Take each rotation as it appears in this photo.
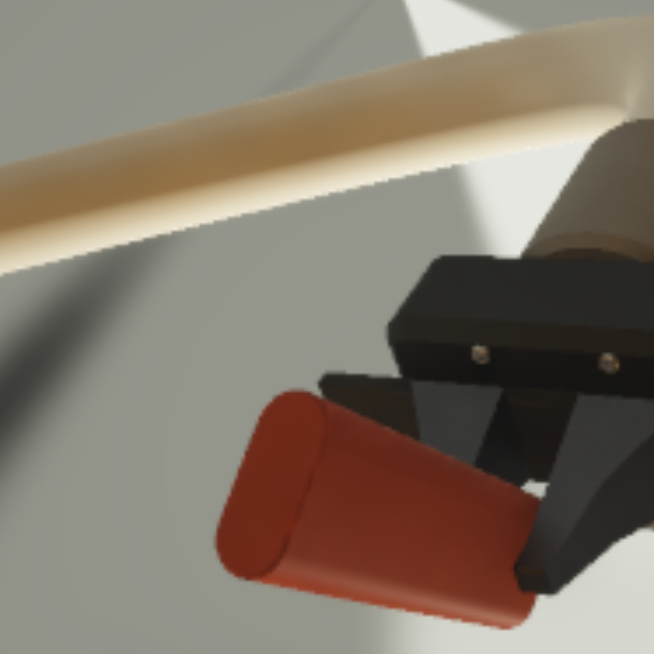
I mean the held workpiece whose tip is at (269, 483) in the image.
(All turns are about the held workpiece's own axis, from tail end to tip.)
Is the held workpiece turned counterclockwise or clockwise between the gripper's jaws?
clockwise

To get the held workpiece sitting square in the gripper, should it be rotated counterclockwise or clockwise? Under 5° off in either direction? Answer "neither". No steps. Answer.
counterclockwise
